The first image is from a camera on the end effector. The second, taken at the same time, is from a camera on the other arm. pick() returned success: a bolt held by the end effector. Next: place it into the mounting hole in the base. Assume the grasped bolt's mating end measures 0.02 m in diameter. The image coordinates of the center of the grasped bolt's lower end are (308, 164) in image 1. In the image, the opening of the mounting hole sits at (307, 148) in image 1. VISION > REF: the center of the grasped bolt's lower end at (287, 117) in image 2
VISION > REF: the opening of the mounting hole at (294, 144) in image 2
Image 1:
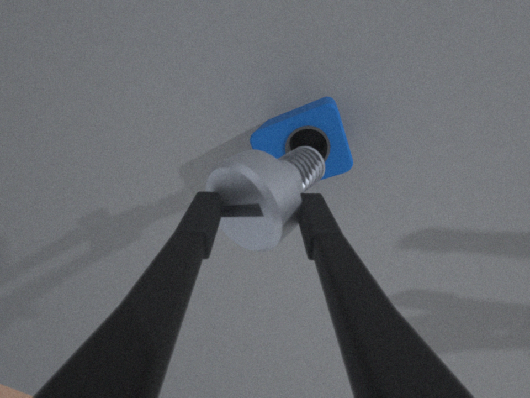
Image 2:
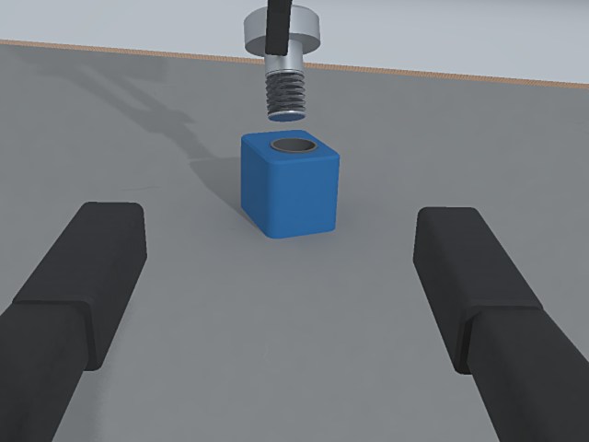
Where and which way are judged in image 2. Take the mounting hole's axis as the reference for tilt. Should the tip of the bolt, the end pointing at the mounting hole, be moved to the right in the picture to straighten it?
No
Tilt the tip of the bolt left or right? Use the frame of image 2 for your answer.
Left
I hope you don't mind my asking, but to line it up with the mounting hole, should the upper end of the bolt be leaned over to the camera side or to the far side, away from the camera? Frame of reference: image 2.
Camera side
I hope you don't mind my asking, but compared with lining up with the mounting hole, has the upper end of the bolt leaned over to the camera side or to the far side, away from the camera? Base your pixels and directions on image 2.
Far side
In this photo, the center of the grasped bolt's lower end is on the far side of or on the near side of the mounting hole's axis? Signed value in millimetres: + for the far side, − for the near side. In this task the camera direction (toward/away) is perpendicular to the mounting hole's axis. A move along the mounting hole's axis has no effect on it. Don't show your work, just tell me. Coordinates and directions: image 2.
-1.5
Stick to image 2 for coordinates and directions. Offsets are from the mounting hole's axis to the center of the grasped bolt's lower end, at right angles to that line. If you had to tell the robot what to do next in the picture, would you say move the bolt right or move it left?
I'd say move it right.
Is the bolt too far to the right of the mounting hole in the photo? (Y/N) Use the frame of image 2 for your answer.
N
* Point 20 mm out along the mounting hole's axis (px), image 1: (305, 160)
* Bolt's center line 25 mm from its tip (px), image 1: (278, 184)
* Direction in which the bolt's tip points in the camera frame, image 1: [0.62, -0.42, 0.66]
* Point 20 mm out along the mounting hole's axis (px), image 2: (295, 105)
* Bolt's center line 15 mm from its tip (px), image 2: (285, 88)
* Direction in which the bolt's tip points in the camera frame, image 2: [0.06, 1.00, -0.06]
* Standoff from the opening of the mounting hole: 14.1 mm
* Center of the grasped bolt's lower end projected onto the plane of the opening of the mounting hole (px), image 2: (286, 145)
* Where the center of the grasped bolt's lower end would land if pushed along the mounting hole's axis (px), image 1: (309, 156)
